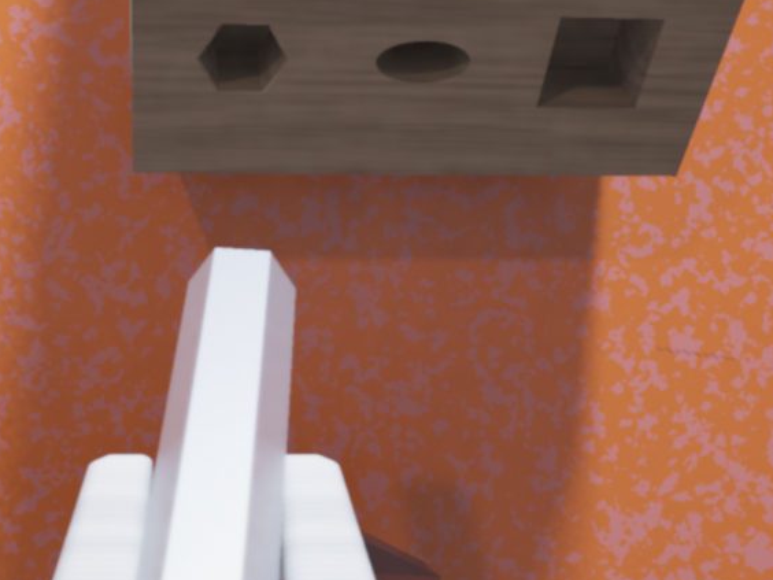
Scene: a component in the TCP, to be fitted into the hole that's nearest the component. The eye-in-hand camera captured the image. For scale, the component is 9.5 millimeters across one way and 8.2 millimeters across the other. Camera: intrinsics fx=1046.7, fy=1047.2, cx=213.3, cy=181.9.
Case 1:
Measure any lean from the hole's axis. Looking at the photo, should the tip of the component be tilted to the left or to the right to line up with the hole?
To the left.
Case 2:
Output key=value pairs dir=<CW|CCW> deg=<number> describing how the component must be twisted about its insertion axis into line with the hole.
dir=CW deg=2
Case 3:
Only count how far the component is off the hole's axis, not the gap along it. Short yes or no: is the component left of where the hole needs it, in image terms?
Yes
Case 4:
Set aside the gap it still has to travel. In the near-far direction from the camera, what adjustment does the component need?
Move it nearer the camera.
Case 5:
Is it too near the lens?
No
